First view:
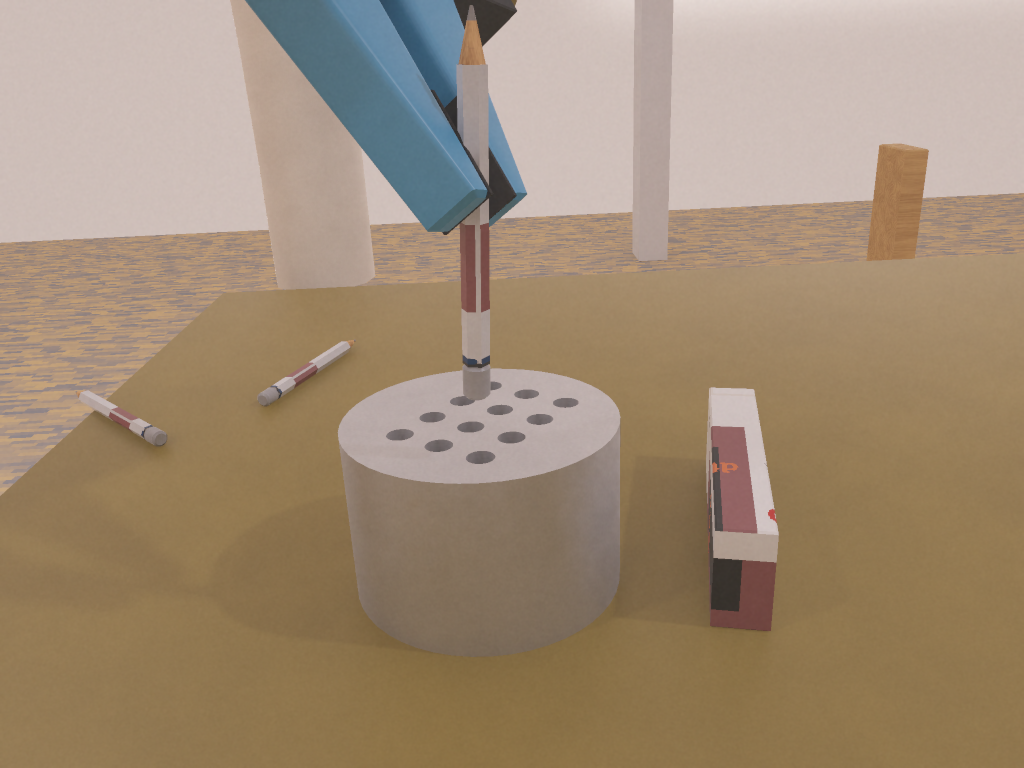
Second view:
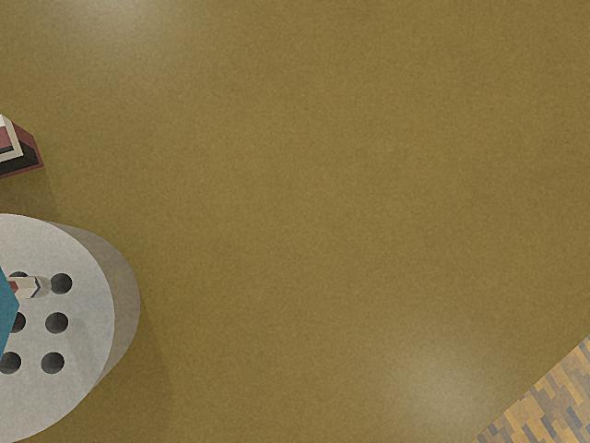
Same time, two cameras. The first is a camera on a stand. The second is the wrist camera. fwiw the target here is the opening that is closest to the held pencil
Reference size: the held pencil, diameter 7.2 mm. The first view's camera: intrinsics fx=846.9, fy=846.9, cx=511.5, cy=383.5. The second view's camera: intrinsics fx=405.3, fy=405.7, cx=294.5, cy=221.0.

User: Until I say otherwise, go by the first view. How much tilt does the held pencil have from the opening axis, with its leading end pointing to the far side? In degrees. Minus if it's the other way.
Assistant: +2

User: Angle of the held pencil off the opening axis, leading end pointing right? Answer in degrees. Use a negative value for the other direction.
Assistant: -3
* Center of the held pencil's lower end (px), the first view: (476, 396)
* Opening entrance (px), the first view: (480, 457)
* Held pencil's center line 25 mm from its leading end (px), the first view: (475, 305)
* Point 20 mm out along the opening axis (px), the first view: (476, 388)
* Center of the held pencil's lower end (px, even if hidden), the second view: (40, 286)
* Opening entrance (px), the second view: (60, 283)
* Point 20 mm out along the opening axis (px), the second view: (38, 287)
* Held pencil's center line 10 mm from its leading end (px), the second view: (27, 287)
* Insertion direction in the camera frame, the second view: [-0.19, 0.09, 0.98]
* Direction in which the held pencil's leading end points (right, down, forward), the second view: [-0.19, 0.14, 0.97]
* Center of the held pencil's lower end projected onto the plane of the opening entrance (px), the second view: (60, 283)
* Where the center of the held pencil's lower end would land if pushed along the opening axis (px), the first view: (480, 457)

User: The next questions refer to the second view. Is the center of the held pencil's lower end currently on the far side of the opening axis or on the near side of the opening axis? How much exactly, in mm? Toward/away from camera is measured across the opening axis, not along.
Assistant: 0 mm

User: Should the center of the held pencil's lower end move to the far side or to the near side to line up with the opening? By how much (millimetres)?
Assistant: 0 mm
